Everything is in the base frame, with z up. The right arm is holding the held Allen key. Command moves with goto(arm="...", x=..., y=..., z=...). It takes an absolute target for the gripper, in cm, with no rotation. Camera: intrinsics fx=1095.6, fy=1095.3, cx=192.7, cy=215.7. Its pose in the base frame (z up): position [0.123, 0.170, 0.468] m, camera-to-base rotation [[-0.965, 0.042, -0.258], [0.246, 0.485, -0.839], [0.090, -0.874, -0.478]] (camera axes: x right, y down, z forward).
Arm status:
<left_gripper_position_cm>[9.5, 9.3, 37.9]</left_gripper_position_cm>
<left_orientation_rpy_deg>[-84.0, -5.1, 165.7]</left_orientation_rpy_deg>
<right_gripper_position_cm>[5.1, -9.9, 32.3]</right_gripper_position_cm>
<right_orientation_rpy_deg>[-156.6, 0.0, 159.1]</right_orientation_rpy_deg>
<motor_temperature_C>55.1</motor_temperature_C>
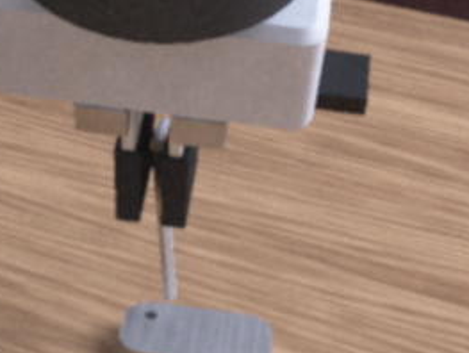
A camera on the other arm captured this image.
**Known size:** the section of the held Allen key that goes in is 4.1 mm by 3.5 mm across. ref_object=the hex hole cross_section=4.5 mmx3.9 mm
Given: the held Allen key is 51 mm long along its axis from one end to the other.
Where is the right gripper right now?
[5.1, -9.9, 32.3]
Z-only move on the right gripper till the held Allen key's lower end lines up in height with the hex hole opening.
goto(arm="right", x=5.1, y=-9.9, z=31.6)
